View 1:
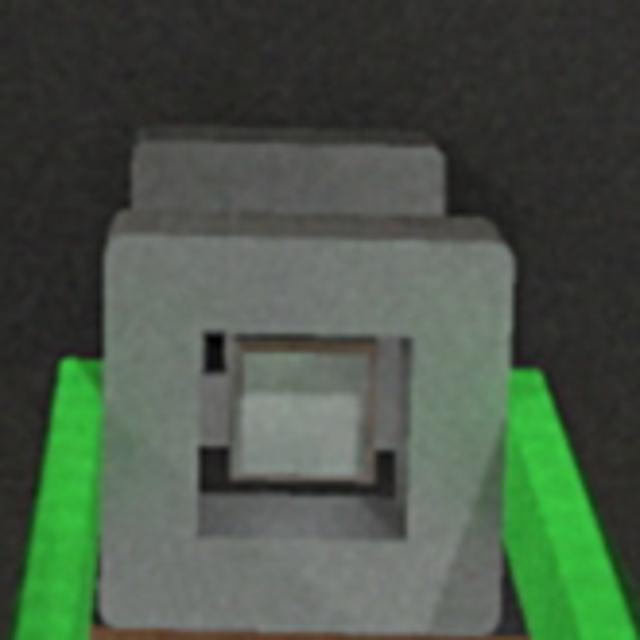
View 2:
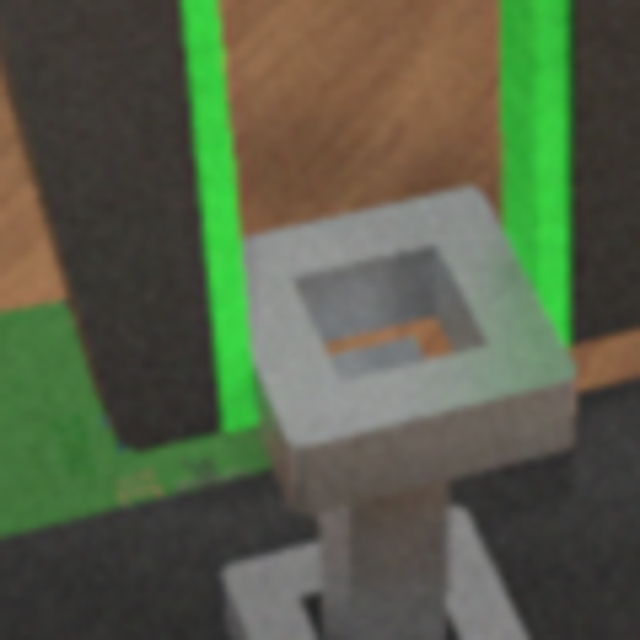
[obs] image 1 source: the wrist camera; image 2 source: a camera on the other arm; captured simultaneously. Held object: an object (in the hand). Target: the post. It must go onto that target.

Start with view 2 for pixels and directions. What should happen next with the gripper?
It's lined up and straight, so guide it straight on.
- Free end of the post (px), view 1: (304, 414)
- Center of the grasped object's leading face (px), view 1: (298, 399)
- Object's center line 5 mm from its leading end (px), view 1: (303, 427)
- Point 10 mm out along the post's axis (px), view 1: (315, 474)
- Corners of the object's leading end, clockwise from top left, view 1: (111, 207), (496, 216), (481, 587), (105, 578)
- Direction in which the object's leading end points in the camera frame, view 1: [0.00, -0.12, 0.99]
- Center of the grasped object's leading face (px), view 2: (389, 384)
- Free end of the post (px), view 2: (380, 378)
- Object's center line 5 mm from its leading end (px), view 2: (389, 329)
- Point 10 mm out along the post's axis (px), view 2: (379, 267)
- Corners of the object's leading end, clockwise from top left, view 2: (208, 320), (476, 258), (576, 449), (294, 522)
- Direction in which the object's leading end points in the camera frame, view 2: [-0.05, 0.68, 0.73]
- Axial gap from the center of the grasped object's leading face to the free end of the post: 0.2 mm
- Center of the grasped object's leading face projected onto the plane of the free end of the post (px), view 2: (389, 385)
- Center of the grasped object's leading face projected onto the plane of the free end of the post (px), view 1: (298, 398)
